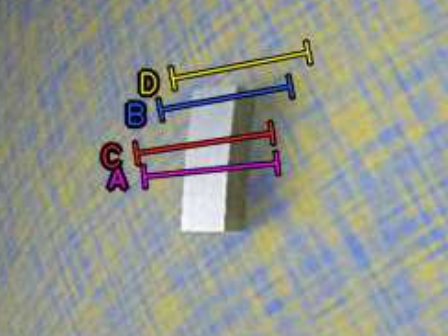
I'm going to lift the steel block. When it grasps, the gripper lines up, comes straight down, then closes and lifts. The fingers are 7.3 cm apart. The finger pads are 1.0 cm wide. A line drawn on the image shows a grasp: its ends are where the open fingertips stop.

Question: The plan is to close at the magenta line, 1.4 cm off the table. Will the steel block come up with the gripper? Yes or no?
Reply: Yes
